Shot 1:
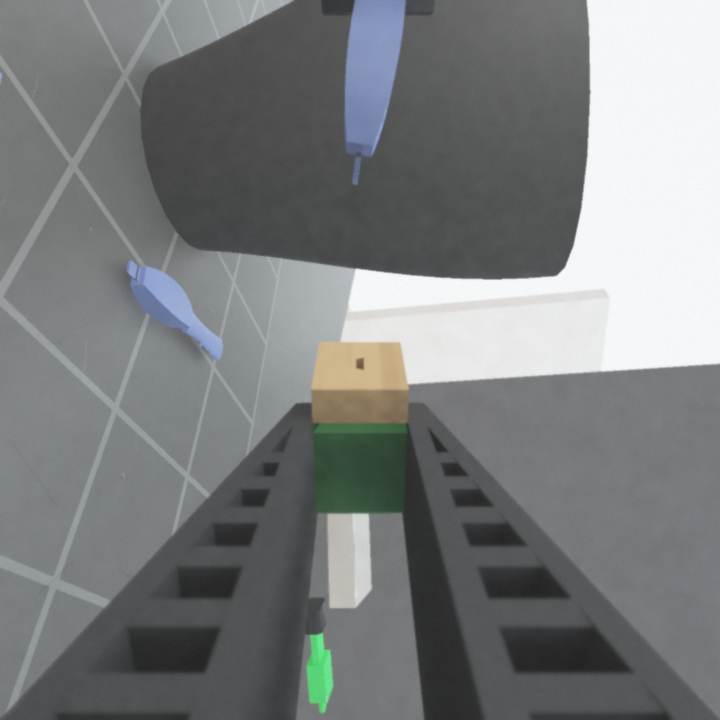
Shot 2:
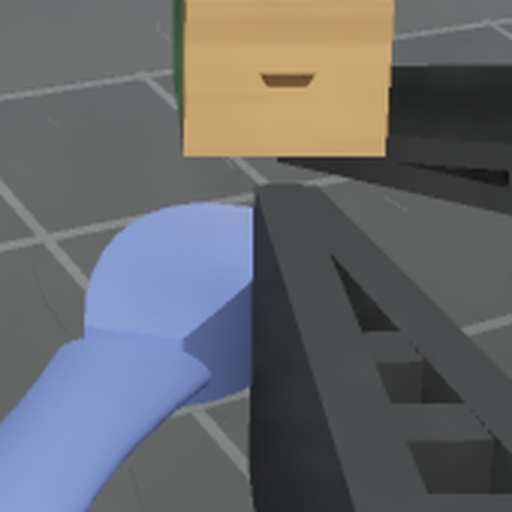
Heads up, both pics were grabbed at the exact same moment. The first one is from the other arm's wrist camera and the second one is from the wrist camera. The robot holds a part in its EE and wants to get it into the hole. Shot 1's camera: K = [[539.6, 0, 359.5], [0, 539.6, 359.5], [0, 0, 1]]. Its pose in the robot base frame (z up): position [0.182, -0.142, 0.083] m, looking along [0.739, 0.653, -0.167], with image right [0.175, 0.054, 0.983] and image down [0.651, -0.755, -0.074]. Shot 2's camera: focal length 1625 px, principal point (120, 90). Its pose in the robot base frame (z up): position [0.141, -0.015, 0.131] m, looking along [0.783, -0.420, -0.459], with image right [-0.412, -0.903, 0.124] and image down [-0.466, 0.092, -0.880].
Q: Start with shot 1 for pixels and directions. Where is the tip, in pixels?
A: (354, 181)

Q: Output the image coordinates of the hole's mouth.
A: (360, 363)

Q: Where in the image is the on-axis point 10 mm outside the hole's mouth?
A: (360, 303)

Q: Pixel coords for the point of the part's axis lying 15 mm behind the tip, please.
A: (370, 74)

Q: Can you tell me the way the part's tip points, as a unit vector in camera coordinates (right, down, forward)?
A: [-0.15, 0.99, 0.08]

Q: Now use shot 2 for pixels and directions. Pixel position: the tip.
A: (272, 218)

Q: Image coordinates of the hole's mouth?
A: (287, 80)

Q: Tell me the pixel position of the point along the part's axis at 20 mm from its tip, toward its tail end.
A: (192, 302)

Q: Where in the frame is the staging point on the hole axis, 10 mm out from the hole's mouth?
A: (301, 122)

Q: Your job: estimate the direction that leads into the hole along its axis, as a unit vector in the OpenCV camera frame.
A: [-0.01, -0.34, 0.94]

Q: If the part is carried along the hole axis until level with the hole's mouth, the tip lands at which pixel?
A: (240, 89)

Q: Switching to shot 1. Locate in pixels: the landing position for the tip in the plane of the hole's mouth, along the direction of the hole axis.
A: (355, 353)

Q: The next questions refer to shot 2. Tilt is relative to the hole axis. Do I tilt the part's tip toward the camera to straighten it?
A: Yes.

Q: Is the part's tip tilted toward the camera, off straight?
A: No.

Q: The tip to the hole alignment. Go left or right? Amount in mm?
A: 4.1 mm right

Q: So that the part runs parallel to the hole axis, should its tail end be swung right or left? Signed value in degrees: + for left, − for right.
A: -16

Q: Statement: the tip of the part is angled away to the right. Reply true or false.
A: true

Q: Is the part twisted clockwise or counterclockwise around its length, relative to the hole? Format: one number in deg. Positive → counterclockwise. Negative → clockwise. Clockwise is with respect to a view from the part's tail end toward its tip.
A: 1

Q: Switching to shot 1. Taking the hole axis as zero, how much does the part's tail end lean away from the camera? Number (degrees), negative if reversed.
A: 20

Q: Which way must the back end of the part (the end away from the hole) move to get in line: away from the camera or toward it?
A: Toward it
